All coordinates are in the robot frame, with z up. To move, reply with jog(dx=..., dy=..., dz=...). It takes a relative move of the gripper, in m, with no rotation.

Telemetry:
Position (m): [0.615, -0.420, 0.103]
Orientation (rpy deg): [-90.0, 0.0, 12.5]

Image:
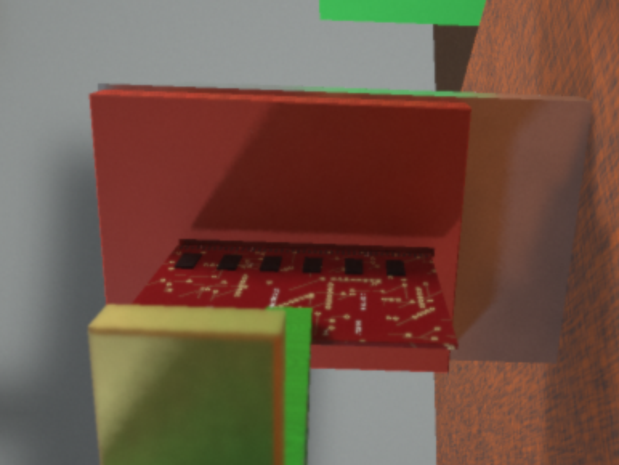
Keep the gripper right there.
jog(dx=0.000, dy=0.000, dz=0.000)
